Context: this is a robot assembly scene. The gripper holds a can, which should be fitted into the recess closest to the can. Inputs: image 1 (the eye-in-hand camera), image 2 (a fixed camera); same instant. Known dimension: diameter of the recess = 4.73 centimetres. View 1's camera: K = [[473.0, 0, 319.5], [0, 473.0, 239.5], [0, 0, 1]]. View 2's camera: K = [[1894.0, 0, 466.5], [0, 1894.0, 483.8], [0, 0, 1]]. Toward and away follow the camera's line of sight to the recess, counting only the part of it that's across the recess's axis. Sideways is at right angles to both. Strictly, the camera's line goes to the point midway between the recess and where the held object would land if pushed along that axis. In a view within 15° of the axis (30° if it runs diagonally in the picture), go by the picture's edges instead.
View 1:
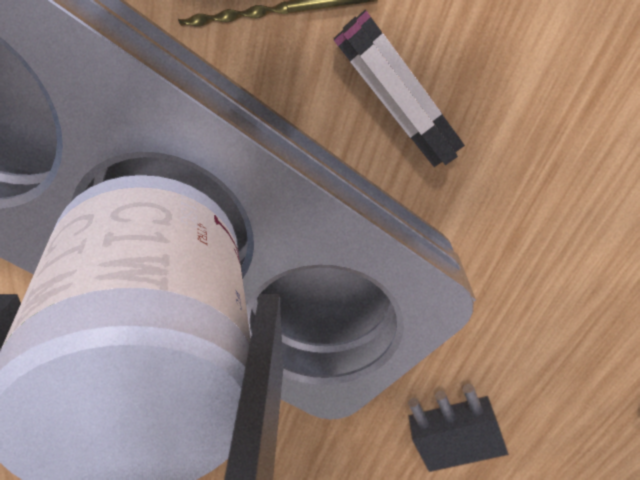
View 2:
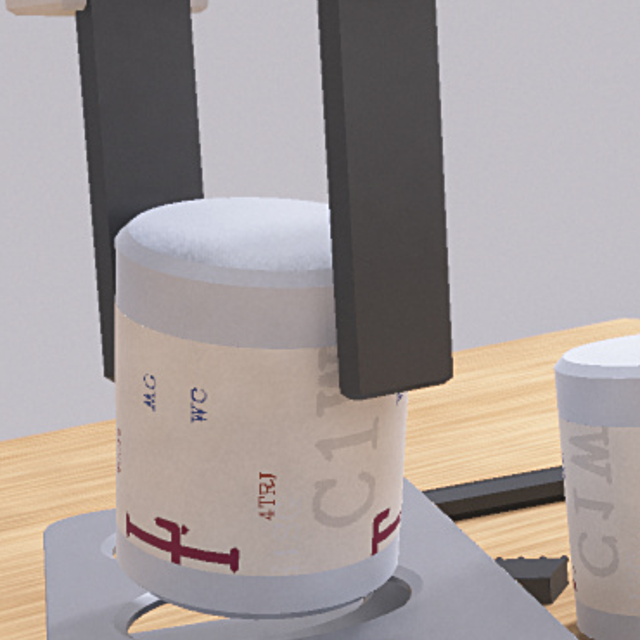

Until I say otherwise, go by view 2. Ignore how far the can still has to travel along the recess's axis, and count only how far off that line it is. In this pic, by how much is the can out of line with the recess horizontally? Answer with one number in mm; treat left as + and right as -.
+1.0 mm
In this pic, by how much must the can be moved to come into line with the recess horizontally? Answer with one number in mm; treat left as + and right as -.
-1.0 mm
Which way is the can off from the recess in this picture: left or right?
left
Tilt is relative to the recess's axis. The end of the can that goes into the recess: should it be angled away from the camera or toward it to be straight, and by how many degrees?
Toward the camera, 11.7°
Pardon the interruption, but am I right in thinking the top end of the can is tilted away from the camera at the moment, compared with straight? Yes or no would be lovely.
No
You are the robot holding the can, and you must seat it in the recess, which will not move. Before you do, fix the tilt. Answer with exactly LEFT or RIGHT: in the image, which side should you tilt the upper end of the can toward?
LEFT
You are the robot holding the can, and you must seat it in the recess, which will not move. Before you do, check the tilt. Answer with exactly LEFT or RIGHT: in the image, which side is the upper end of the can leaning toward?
RIGHT
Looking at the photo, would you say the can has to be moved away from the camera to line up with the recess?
No
